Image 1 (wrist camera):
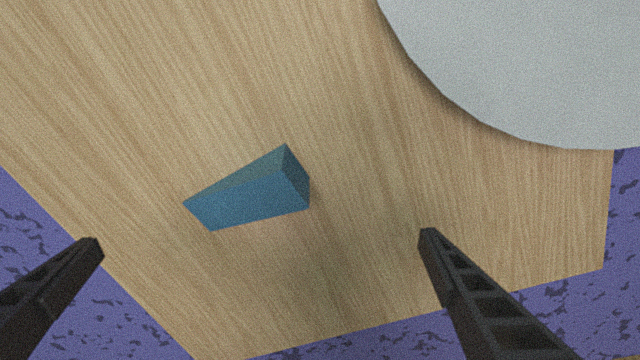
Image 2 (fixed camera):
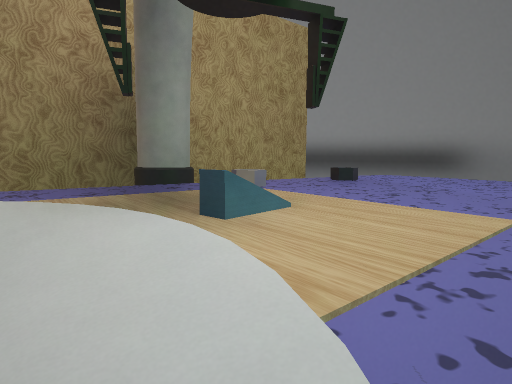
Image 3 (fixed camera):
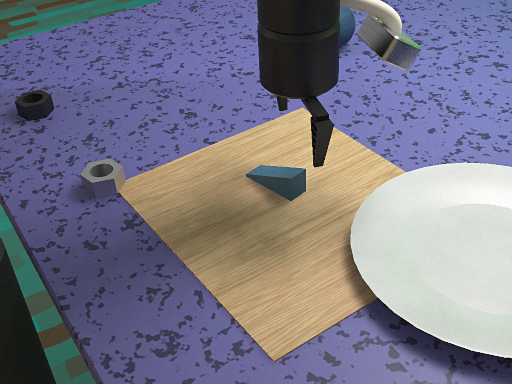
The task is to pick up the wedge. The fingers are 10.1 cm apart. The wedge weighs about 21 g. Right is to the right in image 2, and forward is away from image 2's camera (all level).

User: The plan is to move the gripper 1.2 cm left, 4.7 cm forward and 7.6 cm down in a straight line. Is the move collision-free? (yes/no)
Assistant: no
